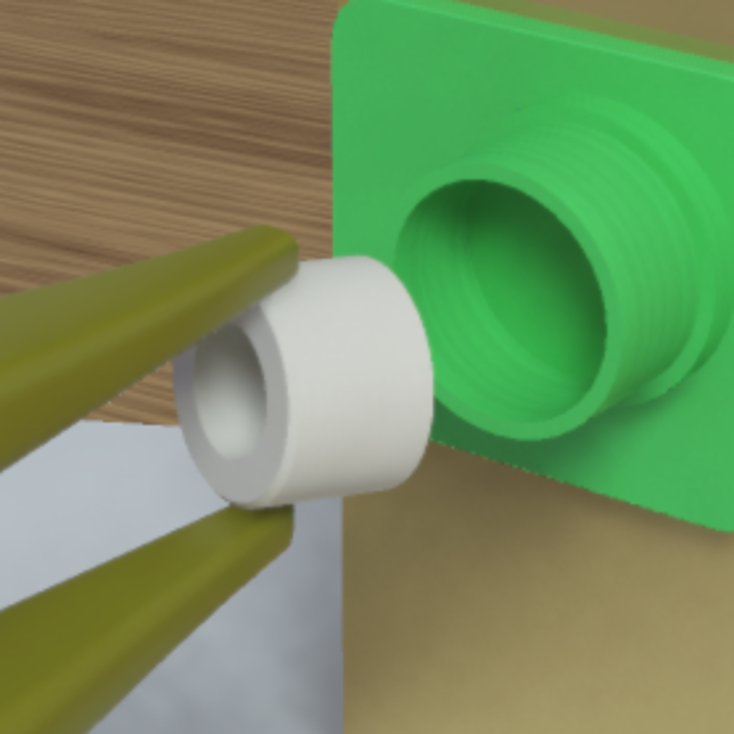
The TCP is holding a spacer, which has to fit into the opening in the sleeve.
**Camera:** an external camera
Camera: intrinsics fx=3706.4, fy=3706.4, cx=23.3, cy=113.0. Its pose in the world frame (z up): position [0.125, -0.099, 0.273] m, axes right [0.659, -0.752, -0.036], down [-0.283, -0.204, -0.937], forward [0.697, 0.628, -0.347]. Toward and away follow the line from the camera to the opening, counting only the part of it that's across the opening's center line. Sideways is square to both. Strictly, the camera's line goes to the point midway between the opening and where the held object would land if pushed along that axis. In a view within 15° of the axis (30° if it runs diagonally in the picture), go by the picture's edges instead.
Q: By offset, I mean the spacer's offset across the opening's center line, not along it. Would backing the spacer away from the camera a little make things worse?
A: No
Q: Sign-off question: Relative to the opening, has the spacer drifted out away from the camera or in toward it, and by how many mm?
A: In toward the camera, 1.5 mm
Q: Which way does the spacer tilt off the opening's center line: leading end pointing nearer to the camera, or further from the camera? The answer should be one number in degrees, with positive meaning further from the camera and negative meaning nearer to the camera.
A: -12.9
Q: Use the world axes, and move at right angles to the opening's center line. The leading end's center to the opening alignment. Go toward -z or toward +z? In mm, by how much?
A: -z, 1.0 mm
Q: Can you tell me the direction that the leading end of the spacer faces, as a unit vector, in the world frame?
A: [0.92, -0.36, -0.12]
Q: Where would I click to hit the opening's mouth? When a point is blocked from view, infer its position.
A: x=497, y=301
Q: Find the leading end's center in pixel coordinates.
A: x=367, y=372
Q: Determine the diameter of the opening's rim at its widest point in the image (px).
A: 258 px
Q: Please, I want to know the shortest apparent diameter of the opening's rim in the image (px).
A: 195 px
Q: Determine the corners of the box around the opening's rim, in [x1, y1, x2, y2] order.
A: [394, 179, 606, 422]
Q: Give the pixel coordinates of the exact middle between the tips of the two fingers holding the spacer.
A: x=280, y=384
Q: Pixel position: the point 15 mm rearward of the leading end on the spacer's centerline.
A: x=251, y=387
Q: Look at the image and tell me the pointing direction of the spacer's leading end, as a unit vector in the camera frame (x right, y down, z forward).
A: [0.88, -0.07, 0.46]
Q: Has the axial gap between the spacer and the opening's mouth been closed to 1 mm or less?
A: no
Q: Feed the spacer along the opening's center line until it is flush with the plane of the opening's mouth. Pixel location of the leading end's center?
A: x=505, y=295
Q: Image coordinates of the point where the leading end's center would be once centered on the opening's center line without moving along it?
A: x=359, y=379
